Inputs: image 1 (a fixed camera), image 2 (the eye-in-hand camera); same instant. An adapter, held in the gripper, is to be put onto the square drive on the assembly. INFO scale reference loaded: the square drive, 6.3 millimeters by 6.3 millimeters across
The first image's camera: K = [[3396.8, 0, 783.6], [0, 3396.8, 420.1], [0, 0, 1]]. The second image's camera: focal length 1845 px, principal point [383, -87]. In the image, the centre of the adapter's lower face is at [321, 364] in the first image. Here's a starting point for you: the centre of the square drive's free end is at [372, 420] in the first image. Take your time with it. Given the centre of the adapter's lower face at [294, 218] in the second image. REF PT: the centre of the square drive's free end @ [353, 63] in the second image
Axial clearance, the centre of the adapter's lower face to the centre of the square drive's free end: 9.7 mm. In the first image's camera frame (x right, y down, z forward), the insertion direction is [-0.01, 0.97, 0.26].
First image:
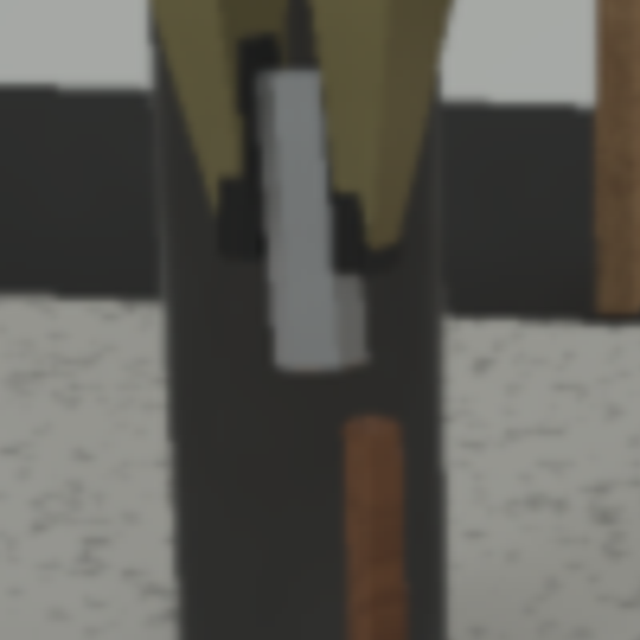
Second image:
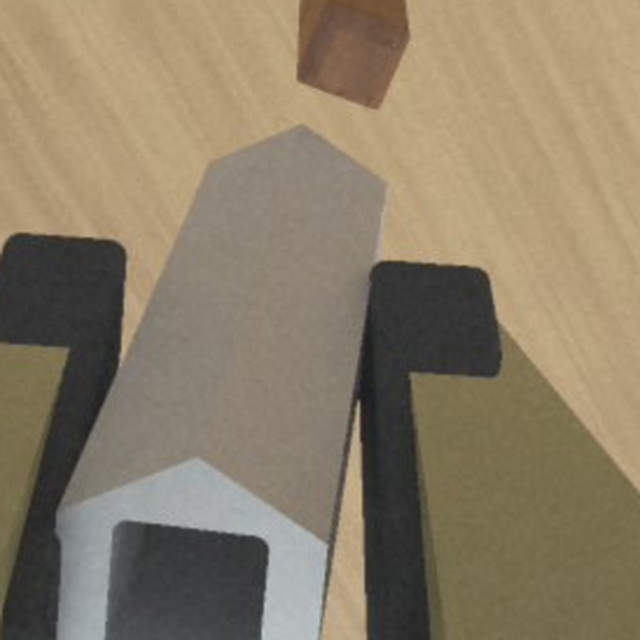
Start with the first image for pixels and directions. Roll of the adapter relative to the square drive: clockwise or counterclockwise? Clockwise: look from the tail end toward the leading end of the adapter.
Counterclockwise
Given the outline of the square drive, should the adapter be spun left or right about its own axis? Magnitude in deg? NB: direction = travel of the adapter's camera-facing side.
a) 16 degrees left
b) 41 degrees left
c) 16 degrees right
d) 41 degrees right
a
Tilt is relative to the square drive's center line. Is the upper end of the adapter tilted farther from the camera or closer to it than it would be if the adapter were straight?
farther
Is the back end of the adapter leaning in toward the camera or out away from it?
away
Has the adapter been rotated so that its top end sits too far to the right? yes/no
no
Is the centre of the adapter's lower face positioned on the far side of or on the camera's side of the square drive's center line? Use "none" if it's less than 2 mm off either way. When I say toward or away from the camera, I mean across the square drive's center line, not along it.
Camera's side
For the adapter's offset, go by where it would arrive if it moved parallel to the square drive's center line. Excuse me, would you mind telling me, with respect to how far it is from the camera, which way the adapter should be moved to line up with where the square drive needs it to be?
Farther from the camera
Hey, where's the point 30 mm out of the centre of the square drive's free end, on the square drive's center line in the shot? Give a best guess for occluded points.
[366, 223]
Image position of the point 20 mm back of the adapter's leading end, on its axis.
[312, 229]
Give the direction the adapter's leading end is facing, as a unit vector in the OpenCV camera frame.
[0.05, 0.99, 0.16]
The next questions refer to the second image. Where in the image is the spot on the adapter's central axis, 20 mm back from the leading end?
[254, 356]
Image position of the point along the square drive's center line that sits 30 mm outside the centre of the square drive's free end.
[361, 267]
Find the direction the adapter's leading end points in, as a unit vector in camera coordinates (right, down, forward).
[0.06, -0.22, 0.97]
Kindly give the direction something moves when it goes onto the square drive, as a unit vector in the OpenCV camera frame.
[-0.03, -0.29, 0.96]
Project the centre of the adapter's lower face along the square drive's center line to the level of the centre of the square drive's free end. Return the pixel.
[296, 156]
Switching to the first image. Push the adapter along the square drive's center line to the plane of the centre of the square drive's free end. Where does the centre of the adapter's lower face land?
[323, 428]
